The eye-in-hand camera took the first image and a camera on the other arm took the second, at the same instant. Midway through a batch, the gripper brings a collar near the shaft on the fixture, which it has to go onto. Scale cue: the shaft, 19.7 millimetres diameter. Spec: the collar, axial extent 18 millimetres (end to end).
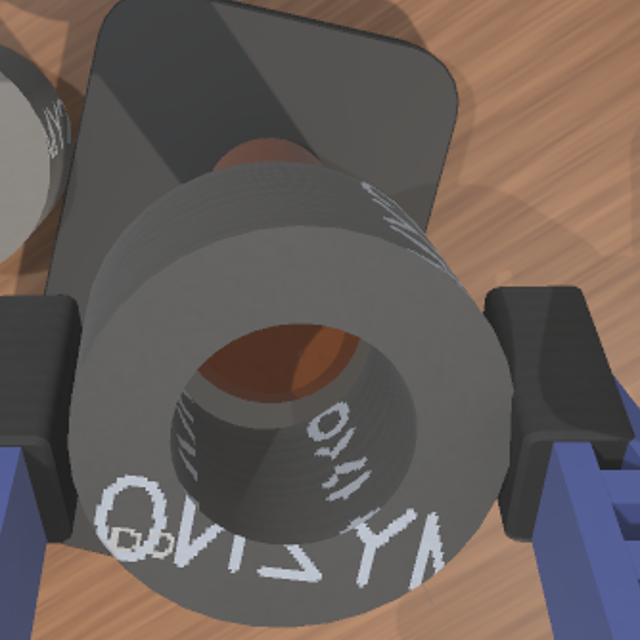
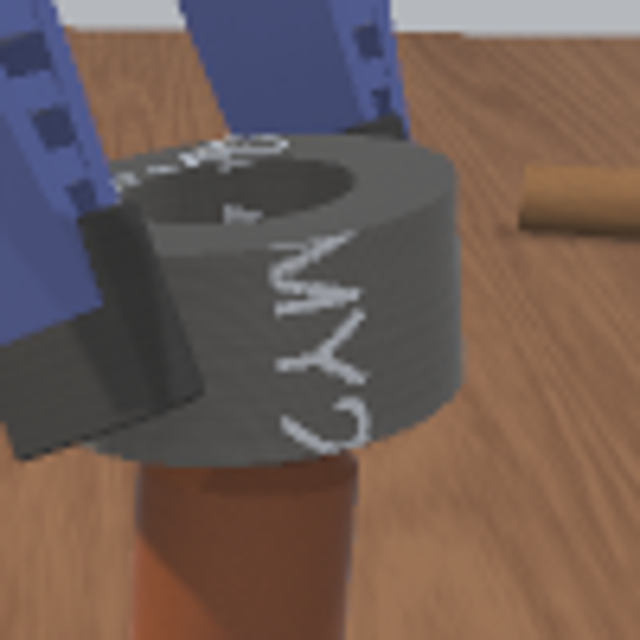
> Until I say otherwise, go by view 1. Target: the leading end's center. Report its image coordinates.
(269, 337)

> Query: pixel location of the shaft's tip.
(268, 321)

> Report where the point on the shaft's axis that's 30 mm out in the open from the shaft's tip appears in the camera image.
(268, 467)

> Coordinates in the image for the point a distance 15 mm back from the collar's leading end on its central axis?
(289, 418)

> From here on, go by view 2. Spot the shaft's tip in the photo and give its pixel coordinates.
(249, 438)

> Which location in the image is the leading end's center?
(251, 390)

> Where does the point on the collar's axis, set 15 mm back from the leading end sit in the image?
(239, 224)

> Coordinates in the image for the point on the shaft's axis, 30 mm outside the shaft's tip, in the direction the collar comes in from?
(271, 95)

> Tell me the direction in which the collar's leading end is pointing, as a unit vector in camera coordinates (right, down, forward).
[0.13, 0.89, 0.44]

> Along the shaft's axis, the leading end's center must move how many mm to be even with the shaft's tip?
4.4 mm

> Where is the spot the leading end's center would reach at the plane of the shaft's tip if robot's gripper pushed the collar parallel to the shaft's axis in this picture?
(248, 439)

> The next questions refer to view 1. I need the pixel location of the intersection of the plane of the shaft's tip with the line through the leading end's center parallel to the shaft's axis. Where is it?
(269, 321)

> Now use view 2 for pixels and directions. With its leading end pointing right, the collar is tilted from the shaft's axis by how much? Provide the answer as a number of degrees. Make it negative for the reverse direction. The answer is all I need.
7

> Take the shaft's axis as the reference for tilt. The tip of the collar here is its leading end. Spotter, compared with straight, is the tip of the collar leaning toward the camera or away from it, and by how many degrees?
Away from the camera, 3°

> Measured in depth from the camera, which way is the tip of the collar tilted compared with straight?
Away from the camera

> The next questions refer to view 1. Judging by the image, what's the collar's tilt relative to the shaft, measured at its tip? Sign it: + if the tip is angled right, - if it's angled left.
-6°

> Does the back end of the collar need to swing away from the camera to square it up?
No

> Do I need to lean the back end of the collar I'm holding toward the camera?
Yes.
